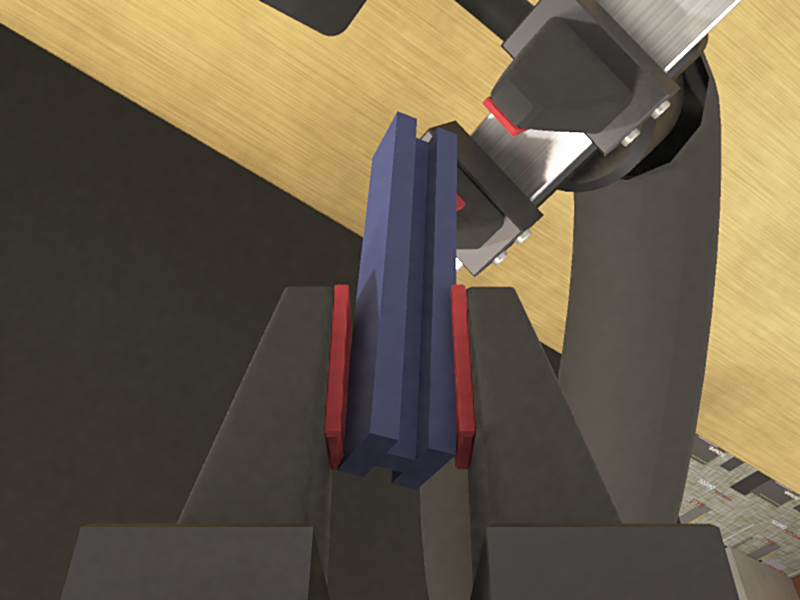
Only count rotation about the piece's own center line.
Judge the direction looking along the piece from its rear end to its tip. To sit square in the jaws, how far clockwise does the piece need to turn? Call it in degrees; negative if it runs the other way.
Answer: -24
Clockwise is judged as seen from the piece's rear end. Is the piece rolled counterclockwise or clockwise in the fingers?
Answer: Clockwise
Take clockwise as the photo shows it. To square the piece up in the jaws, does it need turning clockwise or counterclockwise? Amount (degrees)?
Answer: Counterclockwise, 24 deg
